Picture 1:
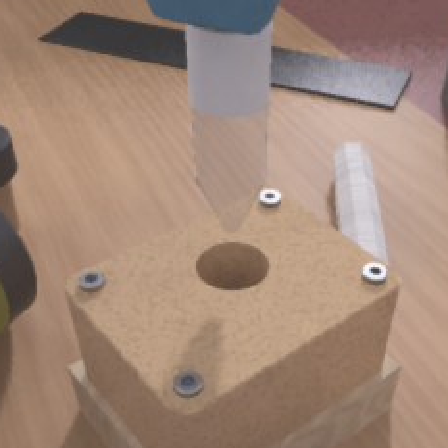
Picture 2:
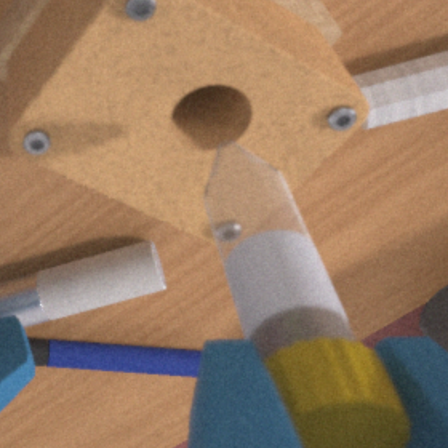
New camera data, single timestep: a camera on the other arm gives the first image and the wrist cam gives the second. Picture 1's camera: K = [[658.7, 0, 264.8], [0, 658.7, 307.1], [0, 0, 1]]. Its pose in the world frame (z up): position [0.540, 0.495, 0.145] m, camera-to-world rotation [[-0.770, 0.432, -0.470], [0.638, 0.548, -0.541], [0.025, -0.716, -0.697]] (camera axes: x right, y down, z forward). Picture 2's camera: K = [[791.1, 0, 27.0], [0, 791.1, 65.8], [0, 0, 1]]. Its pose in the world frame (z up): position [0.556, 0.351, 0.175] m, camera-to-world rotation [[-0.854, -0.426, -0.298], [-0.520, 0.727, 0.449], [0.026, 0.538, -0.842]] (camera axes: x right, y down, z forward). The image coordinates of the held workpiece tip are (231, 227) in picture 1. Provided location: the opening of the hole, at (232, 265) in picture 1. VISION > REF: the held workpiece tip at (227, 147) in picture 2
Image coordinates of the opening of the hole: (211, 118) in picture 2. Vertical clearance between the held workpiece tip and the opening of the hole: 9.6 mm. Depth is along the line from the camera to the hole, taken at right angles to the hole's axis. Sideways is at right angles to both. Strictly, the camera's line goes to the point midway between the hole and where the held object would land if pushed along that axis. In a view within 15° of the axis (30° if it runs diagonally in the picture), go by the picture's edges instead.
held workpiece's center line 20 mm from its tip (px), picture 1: (230, 140)
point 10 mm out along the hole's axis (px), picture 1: (232, 228)
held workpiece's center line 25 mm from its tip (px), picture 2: (264, 247)
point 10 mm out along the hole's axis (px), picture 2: (223, 150)
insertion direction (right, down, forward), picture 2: [-0.03, -0.54, 0.84]
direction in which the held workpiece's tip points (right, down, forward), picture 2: [-0.02, -0.54, 0.84]
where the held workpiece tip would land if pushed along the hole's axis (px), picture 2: (215, 116)
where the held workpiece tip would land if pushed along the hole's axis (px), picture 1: (232, 262)

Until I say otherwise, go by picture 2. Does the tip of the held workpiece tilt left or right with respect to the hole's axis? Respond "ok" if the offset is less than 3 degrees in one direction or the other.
ok

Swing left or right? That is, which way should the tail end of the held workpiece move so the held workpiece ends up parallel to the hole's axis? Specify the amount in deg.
0 degrees

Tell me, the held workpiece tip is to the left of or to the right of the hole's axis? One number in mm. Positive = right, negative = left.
0.9

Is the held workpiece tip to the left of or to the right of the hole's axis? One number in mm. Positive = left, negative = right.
-0.9

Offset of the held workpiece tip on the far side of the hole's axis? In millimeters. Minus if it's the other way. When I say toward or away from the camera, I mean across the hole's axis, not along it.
-0.1

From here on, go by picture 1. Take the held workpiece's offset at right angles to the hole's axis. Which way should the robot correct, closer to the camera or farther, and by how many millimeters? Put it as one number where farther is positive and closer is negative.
-0.9 mm

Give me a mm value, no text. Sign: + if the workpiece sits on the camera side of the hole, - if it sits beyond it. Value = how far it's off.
-0.9
